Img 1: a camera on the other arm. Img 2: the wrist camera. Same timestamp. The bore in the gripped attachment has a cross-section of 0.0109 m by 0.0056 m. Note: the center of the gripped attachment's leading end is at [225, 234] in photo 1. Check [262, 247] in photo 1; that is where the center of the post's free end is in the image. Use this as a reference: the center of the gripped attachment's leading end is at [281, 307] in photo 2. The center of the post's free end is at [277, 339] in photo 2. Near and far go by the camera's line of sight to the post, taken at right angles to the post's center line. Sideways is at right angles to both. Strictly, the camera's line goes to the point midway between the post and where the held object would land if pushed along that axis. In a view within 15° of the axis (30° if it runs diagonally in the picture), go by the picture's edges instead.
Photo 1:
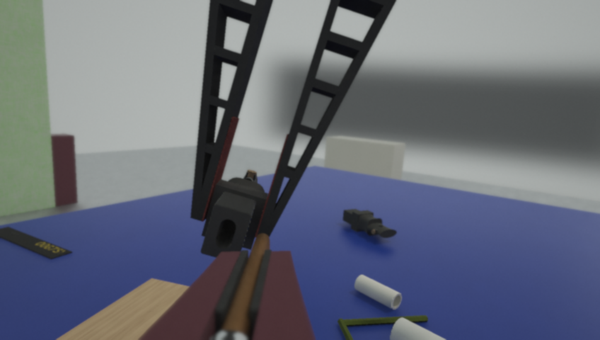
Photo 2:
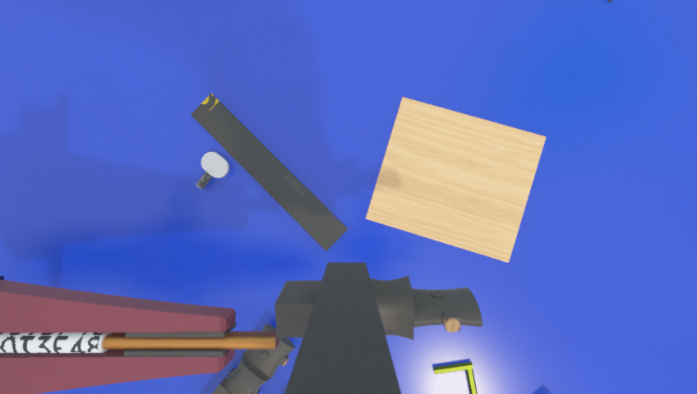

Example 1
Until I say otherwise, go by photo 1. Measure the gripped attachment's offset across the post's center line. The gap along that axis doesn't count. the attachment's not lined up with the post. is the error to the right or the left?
to the left
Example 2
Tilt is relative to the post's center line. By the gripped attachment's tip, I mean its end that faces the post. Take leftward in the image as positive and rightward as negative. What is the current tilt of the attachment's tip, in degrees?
-3°
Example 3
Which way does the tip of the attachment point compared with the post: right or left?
Right
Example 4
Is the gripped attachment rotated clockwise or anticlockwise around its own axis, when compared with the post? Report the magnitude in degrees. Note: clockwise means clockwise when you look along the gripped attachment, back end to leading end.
18 deg anticlockwise
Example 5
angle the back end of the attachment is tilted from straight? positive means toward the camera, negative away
+2°
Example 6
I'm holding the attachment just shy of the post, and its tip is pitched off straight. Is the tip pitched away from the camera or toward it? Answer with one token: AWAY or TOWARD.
AWAY
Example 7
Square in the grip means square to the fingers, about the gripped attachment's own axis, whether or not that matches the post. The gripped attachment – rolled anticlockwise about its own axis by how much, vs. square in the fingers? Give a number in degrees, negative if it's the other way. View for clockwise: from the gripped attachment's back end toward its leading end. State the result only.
0
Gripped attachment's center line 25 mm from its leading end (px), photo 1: [235, 213]
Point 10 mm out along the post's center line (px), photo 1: [265, 239]
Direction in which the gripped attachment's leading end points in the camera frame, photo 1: [0.04, 0.18, -0.98]
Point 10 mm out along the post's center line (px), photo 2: [304, 339]
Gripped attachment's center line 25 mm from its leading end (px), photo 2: [349, 306]
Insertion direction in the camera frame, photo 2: [-1.00, 0.00, 0.00]
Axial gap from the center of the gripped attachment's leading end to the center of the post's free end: 2 mm
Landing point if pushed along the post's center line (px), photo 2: [276, 307]
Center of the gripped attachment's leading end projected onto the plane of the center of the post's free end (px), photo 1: [224, 235]
